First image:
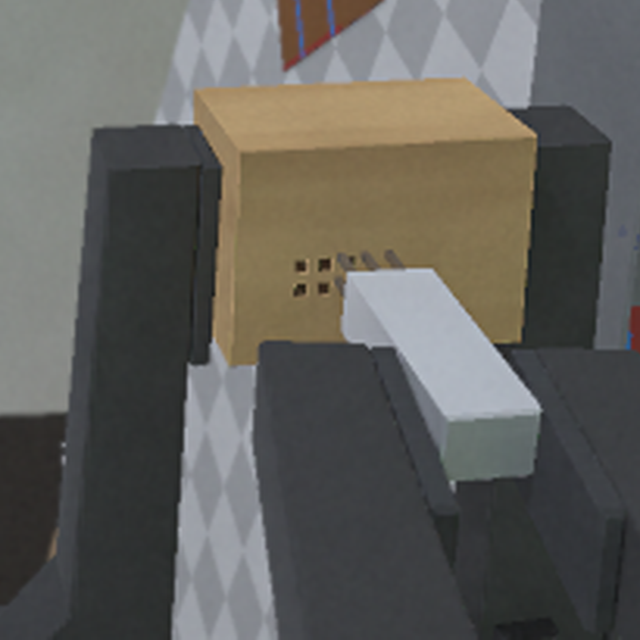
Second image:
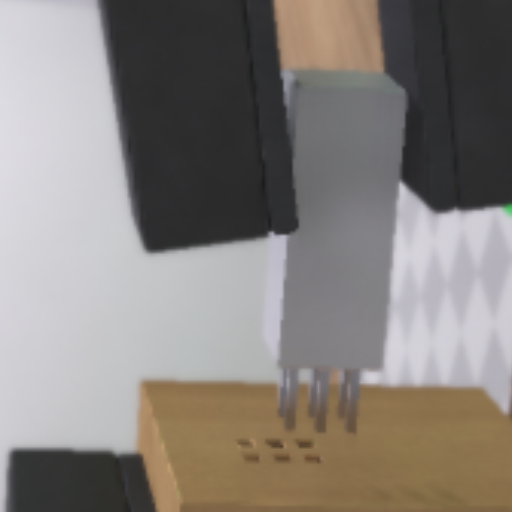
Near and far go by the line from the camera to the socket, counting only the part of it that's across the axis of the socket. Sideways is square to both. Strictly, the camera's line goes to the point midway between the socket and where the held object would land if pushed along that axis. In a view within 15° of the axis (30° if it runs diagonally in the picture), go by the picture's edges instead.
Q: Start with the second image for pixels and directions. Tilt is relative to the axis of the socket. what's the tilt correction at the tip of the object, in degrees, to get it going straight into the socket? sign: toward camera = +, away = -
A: +2°
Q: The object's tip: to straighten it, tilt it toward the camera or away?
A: Toward, by 2°.
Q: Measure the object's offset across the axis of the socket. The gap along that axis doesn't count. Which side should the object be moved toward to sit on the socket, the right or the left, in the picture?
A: left
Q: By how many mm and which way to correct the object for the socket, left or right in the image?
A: 3 mm left
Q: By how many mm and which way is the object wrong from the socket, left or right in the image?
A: 3 mm right
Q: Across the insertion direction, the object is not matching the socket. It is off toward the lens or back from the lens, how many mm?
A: Back from the lens, 3 mm.
